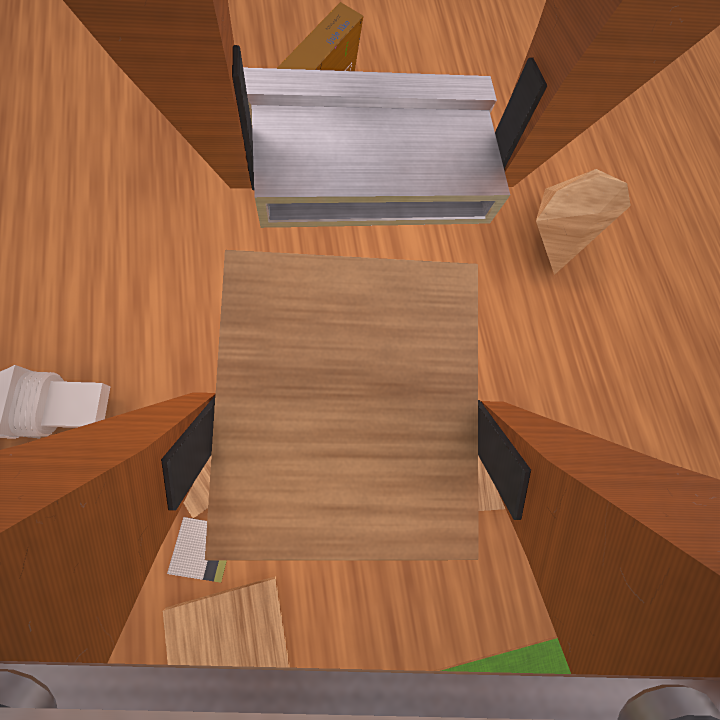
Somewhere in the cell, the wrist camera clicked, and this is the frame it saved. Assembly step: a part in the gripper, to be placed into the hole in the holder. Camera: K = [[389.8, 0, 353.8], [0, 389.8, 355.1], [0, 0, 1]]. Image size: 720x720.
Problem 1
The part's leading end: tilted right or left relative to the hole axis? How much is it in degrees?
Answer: Right, 8 degrees
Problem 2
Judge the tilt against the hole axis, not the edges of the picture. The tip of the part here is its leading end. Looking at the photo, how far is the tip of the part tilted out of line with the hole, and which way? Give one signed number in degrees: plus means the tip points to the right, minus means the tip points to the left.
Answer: 8°
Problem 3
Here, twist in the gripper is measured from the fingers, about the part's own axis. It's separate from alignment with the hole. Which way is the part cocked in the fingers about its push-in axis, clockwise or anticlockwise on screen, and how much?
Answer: clockwise, 4°
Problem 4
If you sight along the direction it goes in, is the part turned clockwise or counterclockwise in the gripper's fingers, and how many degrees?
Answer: Clockwise, 4 degrees
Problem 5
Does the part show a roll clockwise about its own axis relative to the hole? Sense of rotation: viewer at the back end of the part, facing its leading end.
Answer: No
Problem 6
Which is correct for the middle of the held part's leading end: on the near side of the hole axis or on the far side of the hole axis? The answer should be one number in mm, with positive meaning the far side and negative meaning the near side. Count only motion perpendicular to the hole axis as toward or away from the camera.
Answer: -4.6
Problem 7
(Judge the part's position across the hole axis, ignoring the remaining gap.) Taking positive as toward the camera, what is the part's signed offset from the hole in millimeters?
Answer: +4.6 mm
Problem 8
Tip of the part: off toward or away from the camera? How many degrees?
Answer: Toward, 10°
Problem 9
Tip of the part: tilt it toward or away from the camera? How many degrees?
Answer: Away, 10°
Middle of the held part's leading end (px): [353, 261]
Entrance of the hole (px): [383, 211]
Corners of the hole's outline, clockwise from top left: [267, 204], [495, 202], [485, 217], [269, 221]
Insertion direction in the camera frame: [-0.10, -0.96, 0.28]
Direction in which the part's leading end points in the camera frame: [0.03, -0.99, 0.10]
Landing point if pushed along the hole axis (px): [347, 204]
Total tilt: 13 degrees
